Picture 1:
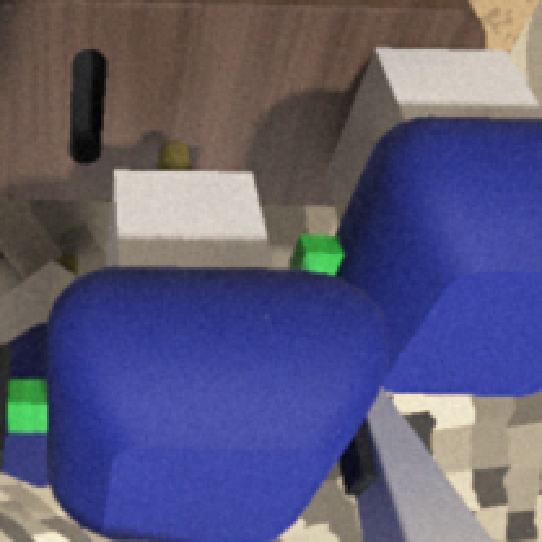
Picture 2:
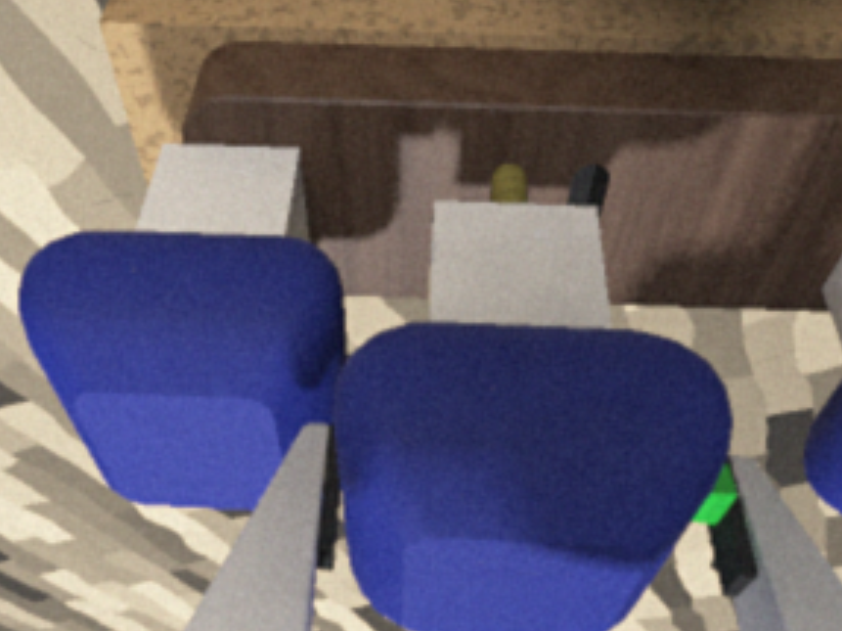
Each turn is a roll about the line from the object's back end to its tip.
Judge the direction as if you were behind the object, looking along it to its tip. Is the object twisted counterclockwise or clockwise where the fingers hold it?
counterclockwise
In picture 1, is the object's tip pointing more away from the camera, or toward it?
away
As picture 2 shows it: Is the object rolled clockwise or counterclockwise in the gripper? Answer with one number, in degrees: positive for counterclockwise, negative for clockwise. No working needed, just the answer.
4
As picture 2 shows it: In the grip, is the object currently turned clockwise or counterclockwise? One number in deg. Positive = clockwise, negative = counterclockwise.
-4
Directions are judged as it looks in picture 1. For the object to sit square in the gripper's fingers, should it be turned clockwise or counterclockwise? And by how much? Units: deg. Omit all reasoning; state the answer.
clockwise, 4°
